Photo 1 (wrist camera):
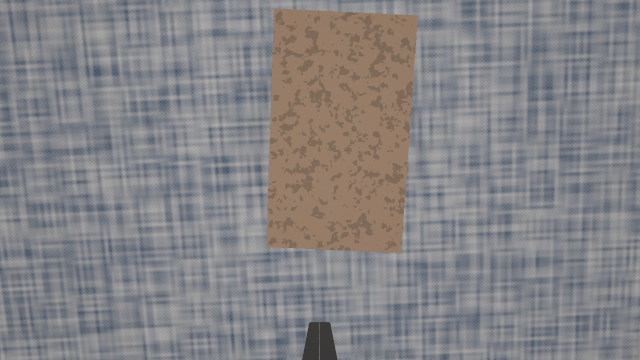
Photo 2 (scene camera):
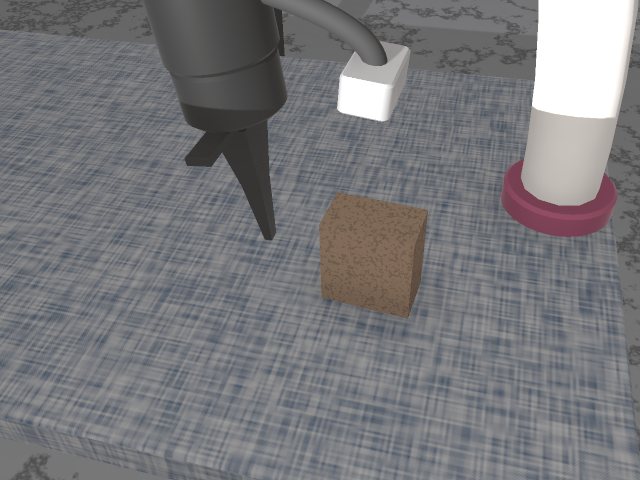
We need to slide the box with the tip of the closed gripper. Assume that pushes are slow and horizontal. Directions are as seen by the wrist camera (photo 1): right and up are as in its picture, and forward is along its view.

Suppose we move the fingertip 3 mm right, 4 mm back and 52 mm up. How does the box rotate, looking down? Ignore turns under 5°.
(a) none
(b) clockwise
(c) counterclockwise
a
